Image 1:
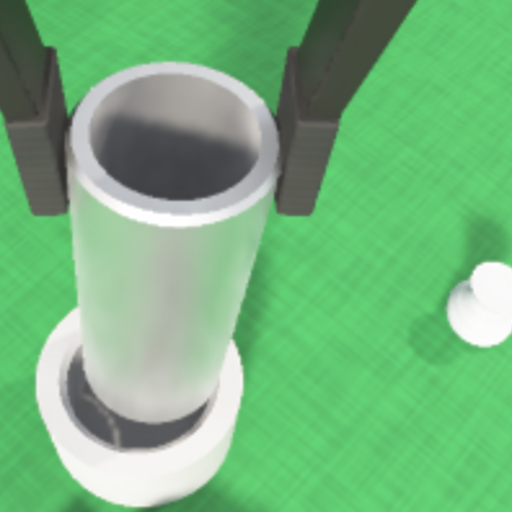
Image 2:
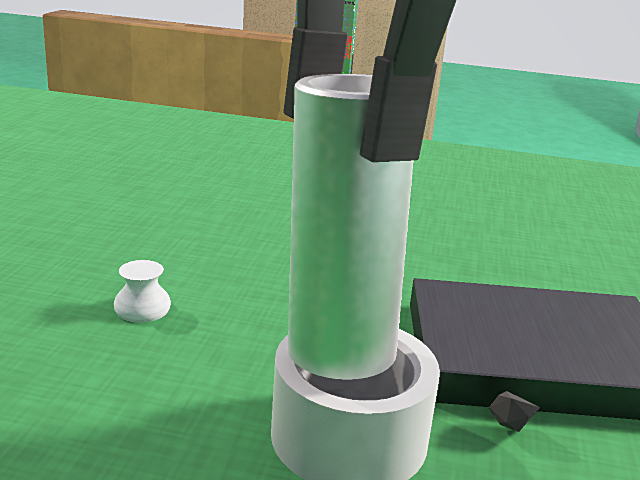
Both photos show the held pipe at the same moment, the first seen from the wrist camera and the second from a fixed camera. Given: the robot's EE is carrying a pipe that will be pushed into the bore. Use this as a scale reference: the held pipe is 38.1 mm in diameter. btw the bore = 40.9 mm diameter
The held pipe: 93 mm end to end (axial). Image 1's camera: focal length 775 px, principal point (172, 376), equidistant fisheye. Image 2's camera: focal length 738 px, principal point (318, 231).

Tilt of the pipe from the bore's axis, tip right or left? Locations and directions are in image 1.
Left
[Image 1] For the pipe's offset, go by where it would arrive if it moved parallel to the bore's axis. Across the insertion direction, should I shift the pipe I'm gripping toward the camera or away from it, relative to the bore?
I should shift it toward the camera.
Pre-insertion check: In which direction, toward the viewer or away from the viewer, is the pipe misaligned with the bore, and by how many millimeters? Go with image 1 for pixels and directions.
Away from the viewer, 3.9 mm
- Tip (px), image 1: (152, 358)
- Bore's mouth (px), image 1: (138, 377)
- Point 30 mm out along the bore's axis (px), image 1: (133, 328)
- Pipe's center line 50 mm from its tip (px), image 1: (162, 262)
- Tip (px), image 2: (342, 349)
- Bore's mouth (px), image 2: (357, 361)
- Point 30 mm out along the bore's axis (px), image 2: (365, 285)
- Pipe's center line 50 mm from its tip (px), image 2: (349, 215)
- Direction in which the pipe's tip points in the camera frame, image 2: [-0.04, 0.93, 0.36]
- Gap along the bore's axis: 3.5 mm
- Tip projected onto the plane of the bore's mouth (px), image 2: (341, 358)
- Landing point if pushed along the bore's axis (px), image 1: (153, 363)
